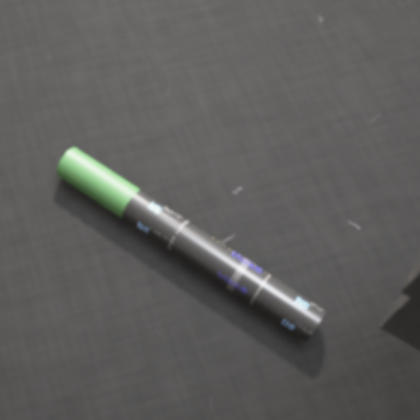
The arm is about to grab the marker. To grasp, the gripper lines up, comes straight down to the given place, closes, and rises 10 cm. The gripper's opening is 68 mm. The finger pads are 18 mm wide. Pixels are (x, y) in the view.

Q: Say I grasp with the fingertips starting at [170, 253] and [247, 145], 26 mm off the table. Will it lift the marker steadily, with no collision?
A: No
